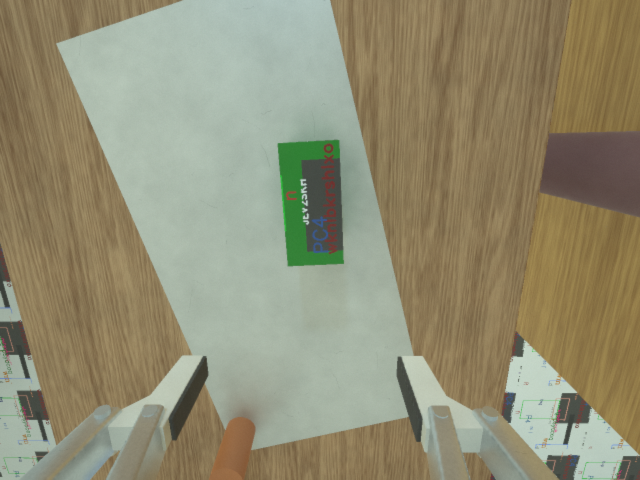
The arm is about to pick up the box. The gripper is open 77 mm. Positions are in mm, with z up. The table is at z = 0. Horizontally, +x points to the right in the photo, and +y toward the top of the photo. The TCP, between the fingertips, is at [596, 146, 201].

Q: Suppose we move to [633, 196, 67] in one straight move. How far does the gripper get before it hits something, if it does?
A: About 141 mm

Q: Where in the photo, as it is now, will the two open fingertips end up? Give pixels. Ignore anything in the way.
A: [310, 193] and [415, 193]

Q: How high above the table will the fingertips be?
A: 67 mm
